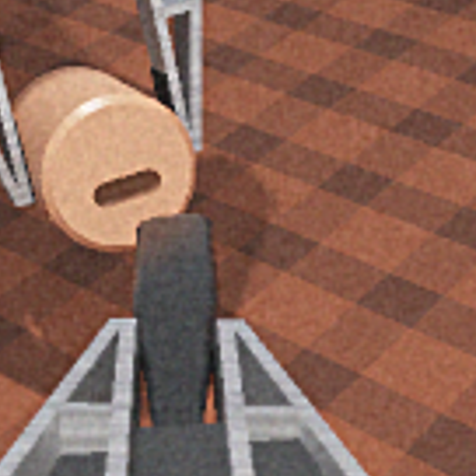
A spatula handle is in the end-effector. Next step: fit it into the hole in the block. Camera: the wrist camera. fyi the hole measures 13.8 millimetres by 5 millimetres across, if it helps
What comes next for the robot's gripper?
Swing the spatula handle's rear end 18° right and 3° up in the image, pivoting on its leading end. Twist it 7° counterclockwise, as seen from its rear end. Move the spatula handle 0.9 mm right and 1.5 mm down in the image. Then guide it straight in.
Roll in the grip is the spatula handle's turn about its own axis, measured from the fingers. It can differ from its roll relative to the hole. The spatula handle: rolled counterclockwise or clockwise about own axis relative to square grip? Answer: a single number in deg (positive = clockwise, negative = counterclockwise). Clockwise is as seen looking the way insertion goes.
-5
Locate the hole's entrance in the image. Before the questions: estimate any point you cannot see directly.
(127, 188)
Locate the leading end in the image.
(174, 220)
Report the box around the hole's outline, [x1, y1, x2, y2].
[93, 168, 161, 207]
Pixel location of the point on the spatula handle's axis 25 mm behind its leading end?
(175, 270)
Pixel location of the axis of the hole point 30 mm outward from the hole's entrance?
(178, 227)
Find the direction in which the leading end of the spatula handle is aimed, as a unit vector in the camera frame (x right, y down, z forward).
[0.10, -0.20, 0.97]
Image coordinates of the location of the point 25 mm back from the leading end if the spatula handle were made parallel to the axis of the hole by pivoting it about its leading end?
(226, 260)
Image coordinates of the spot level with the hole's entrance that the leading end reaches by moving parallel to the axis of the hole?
(123, 181)
